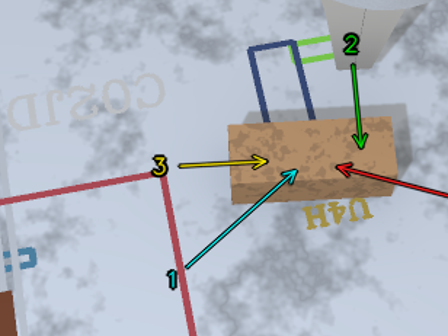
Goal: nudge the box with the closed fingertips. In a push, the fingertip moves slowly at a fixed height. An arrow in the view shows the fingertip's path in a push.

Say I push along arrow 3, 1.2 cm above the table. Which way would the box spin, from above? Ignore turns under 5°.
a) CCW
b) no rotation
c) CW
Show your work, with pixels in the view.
The push goes from (180, 166) to (265, 161).
In the view, it goes mostly right.
The center of mass is at (310, 160).
The push's line passes through the center of mass.
Pushing right, through the center of mass, slides it with almost no turn.
Answer: b
